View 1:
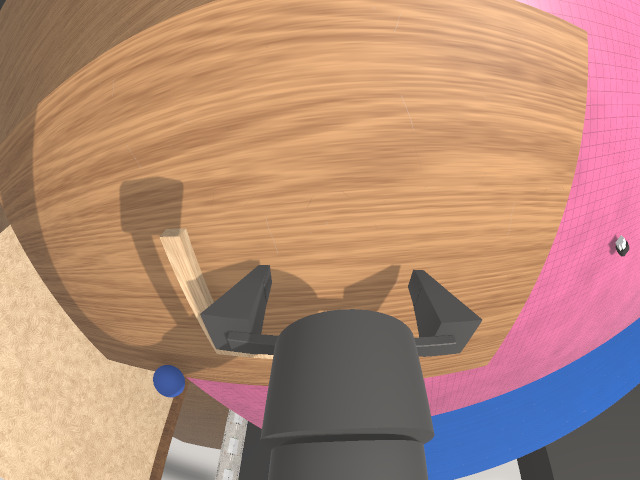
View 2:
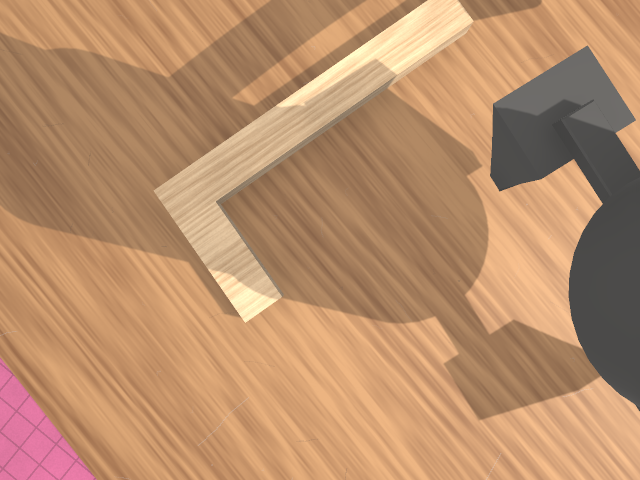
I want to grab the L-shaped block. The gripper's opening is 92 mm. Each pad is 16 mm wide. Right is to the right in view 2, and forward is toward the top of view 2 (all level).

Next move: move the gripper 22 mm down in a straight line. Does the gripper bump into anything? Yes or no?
Yes
